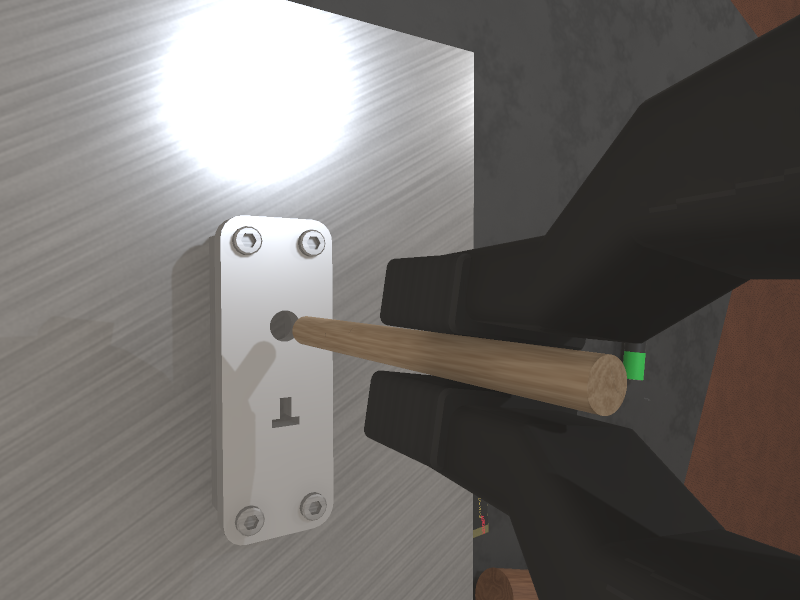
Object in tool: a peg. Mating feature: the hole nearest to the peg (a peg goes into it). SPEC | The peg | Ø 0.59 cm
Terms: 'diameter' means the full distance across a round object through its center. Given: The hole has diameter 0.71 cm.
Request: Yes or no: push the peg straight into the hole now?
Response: Yes. It's lined up and straight, so guide it straight in.
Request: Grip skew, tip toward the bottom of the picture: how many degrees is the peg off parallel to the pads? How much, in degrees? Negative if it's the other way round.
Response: 0
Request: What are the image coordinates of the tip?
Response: (306,330)
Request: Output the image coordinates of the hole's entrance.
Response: (285,326)
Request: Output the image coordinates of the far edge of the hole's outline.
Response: (299,328)
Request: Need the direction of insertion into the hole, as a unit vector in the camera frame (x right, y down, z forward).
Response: [-0.53, -0.02, 0.85]
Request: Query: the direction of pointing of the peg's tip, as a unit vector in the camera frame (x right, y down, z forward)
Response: [-0.53, -0.02, 0.85]
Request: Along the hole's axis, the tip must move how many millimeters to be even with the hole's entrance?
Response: 13.4 mm
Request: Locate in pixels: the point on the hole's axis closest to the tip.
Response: (308,330)
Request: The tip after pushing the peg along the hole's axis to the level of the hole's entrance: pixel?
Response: (282,326)
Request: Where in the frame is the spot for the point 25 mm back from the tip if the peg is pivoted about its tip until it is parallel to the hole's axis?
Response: (363,340)
